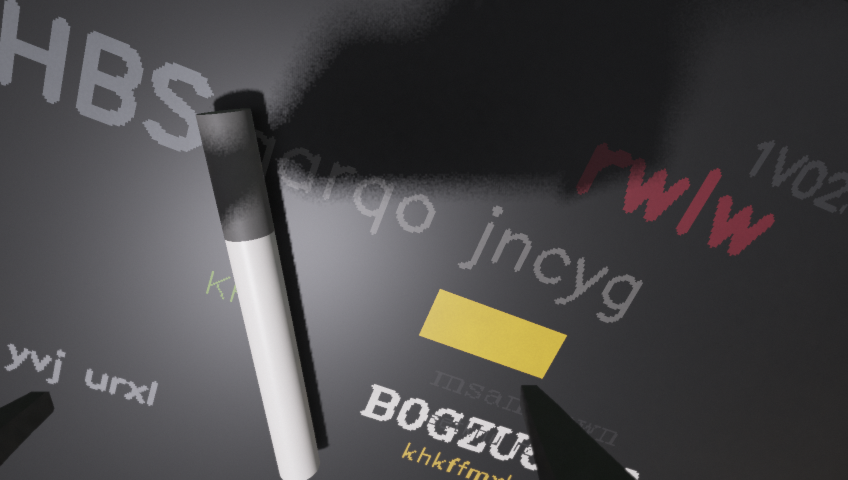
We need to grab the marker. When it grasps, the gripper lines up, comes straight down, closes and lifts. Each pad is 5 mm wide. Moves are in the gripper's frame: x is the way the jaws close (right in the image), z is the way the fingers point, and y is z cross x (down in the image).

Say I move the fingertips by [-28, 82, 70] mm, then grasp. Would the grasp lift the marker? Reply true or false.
true

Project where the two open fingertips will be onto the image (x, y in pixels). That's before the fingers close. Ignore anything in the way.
[156, 459] and [409, 455]

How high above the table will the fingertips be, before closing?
5 mm

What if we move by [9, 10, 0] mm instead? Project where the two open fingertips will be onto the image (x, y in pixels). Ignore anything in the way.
[103, 435] and [558, 429]

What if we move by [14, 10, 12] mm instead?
[151, 401] and [563, 395]
